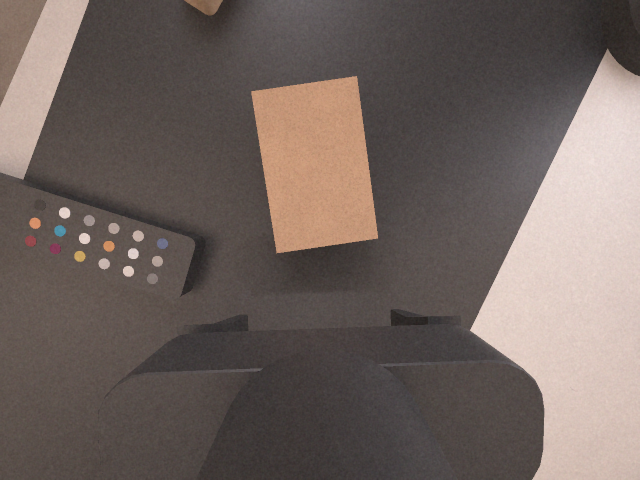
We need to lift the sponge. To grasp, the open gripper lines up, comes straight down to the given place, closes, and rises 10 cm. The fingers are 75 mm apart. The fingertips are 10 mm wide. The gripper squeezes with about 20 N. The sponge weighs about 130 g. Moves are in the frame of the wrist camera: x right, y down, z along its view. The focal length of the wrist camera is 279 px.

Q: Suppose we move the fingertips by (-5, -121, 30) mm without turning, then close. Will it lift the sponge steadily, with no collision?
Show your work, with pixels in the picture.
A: Open fingertips: (253, 118) and (371, 115)
Their height above the table: 16 mm
Way in: clear.
The fingers overlap it by 11 mm from their tips.
Width at the pads: 63 mm
Once gripped, the pads press on it about 5° from head-on.
Weight: about 130 g
Center of mass: (316, 170), 33 mm horizontally from the middle of where it's gripped
The pads can hold that.
Answer: Yes.
